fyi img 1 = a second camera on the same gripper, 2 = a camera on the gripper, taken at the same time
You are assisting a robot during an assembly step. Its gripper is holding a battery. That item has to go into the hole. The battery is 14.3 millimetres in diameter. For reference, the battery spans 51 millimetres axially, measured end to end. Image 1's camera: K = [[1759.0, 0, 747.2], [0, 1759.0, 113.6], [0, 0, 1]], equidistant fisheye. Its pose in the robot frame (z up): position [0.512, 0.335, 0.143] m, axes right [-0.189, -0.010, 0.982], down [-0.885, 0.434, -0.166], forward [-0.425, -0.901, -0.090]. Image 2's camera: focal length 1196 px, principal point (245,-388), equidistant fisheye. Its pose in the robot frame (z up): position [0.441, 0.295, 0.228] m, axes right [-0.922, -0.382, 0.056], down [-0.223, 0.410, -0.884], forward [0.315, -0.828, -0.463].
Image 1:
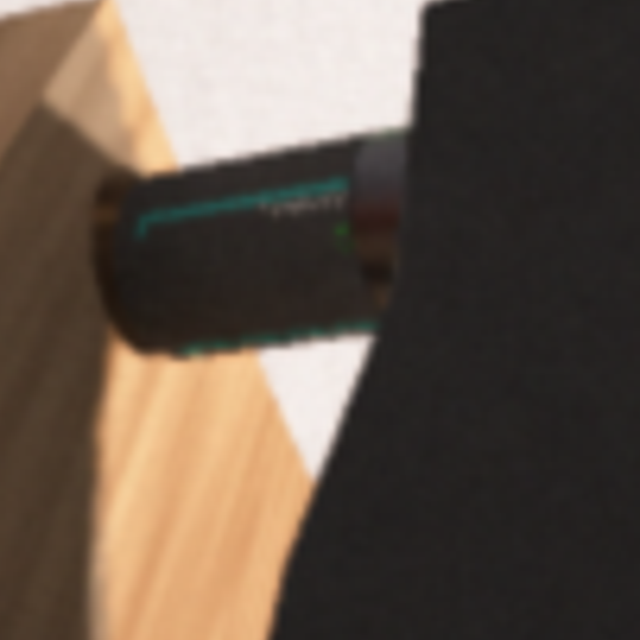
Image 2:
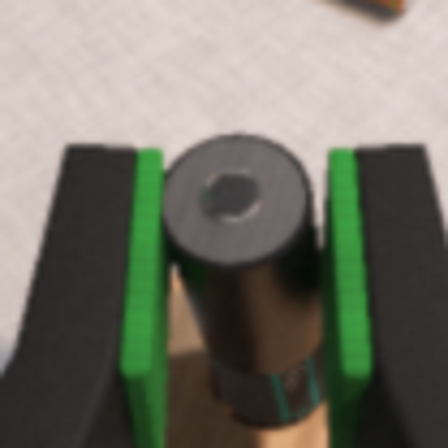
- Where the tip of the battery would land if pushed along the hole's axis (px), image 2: (274,381)
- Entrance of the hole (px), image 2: (268,379)
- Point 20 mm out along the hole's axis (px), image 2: (280,304)
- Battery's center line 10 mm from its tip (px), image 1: (276,249)
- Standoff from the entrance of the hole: 0.0023 m
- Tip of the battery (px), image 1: (167,266)
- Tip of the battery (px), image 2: (276,373)
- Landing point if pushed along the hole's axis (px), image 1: (140,270)
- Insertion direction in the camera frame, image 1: [-0.98, 0.17, 0.09]
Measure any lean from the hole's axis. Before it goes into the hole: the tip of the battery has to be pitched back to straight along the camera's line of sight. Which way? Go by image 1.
Toward the lens
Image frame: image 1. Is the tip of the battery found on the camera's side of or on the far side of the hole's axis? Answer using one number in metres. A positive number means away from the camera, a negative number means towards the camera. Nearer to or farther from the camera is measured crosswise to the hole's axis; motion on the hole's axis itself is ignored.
0.0004
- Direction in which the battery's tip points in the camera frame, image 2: [0.10, 0.81, 0.57]
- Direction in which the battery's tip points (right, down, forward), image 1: [-0.94, 0.17, 0.29]
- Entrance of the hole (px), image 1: (136,261)
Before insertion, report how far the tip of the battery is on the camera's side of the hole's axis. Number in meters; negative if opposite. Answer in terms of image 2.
0.0002
